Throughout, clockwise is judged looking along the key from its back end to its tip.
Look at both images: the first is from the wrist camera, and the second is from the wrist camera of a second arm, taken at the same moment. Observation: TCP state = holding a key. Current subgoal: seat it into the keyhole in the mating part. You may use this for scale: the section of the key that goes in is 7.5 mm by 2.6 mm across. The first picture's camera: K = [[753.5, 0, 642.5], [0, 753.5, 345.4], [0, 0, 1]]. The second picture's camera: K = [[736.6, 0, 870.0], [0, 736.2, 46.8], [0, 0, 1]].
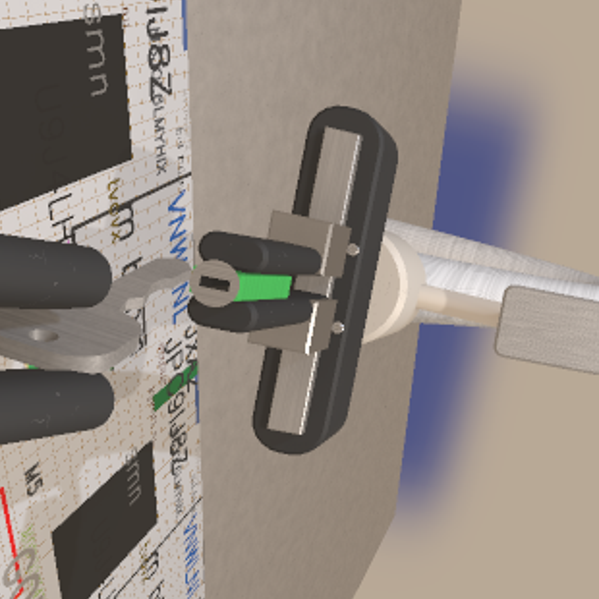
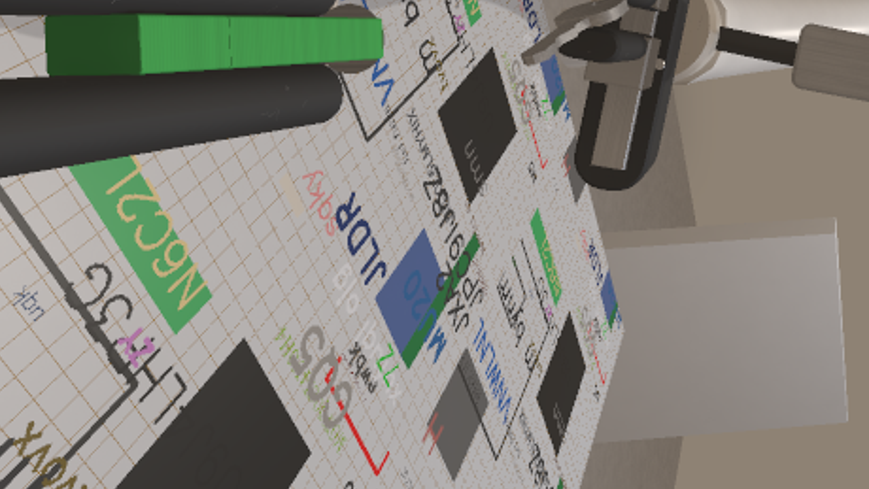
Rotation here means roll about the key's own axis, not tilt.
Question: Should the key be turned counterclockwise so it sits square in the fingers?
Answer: Yes
